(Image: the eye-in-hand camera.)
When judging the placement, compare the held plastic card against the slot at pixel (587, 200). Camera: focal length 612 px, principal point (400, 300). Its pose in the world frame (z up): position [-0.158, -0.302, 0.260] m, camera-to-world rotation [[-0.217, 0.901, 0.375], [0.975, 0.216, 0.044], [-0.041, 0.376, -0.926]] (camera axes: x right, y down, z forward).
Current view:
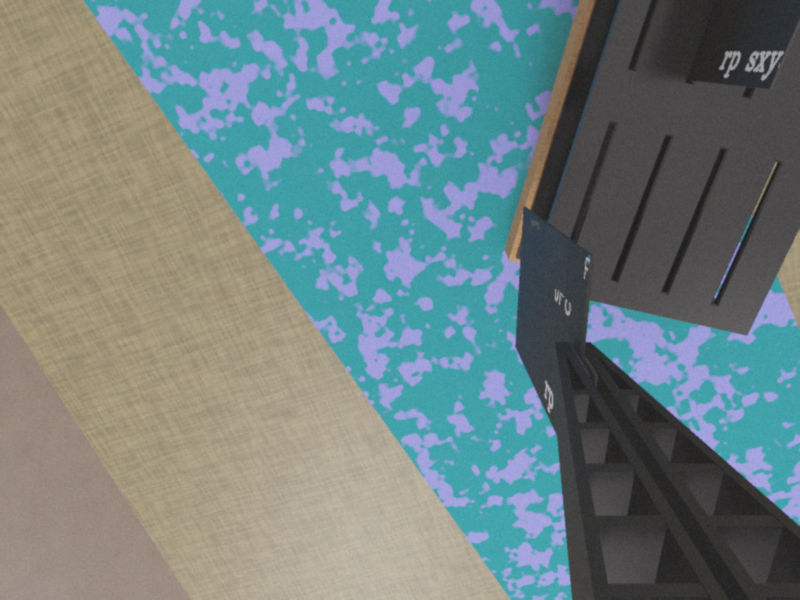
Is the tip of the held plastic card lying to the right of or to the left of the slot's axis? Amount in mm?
Left, 22.5 mm

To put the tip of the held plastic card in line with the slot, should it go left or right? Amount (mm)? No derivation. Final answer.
Right, 22.5 mm

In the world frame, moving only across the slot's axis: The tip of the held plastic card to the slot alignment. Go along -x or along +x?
-x

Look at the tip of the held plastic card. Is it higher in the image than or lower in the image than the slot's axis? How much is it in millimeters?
Lower, 29.2 mm

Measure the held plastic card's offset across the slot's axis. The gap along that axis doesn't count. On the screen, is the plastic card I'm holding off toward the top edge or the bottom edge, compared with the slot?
bottom

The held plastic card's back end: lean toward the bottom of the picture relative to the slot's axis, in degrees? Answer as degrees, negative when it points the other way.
-6

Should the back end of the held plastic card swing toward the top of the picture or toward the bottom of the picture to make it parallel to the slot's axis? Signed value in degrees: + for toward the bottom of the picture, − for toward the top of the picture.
6

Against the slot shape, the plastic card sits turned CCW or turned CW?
CCW

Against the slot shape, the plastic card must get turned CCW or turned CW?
CW

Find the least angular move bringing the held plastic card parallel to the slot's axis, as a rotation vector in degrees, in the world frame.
[0, 6, 0]

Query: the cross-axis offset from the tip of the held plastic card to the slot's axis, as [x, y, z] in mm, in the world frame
[-33.4, 15.6, 0.0]

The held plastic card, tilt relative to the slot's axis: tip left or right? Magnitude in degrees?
Left, 1°

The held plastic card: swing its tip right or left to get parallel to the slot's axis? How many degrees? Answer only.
Right, 1°

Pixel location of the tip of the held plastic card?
(520, 278)

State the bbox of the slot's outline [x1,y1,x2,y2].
[561, 124, 615, 269]

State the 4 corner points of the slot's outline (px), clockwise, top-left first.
(610, 124), (615, 125), (566, 269), (561, 268)

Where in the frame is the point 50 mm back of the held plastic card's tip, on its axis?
(549, 320)

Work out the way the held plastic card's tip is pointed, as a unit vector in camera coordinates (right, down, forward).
[0.02, -0.28, 0.96]

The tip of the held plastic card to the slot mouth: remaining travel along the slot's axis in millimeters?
3.8 mm

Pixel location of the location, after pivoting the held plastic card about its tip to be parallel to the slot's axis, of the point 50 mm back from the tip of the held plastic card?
(543, 336)

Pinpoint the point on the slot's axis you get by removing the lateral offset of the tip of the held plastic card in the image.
(590, 202)

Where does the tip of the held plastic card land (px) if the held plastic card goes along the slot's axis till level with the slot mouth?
(518, 275)

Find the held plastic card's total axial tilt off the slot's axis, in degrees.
6°
